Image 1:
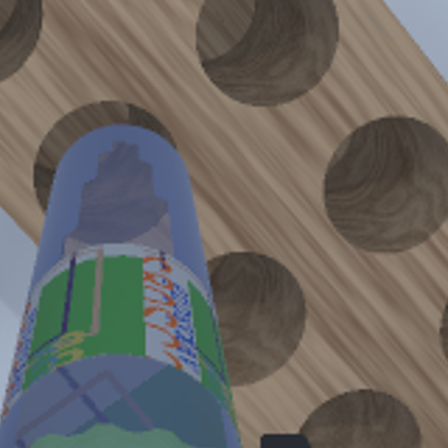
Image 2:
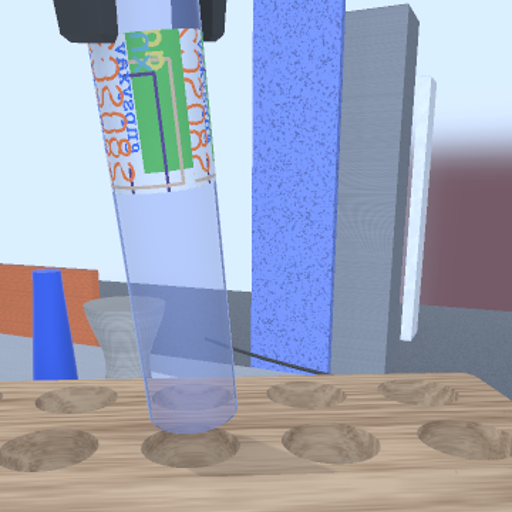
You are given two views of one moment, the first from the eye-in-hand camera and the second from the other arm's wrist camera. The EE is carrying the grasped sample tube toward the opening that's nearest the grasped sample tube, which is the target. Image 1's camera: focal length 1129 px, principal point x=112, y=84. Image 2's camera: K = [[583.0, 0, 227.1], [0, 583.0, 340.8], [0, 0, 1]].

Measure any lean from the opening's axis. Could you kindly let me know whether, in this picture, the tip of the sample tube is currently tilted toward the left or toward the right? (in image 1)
The tip is tilted toward the right.
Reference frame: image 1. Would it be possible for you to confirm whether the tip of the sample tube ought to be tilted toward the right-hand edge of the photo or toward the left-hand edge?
It ought to be tilted toward the left-hand edge.
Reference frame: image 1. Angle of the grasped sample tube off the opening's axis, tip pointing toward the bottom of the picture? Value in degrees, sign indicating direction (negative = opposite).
-1
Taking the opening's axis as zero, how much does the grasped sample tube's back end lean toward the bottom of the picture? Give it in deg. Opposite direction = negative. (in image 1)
+1
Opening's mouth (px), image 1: x=107, y=173
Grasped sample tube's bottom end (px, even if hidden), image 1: x=121, y=190
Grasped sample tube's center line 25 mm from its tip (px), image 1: x=121, y=232
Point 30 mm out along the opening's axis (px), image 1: x=133, y=215
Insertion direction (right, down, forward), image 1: [-0.16, -0.17, 0.97]
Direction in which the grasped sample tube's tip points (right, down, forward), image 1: [0.01, -0.20, 0.98]
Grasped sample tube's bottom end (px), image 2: x=194, y=412
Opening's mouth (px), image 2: x=190, y=445
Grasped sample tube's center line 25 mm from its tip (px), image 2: x=184, y=337
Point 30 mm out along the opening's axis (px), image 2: x=188, y=352
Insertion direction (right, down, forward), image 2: [0.01, 0.97, 0.26]
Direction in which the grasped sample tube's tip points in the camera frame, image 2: [0.09, 0.91, 0.40]
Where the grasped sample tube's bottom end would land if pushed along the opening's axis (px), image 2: x=194, y=444
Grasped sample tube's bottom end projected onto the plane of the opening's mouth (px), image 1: x=113, y=176
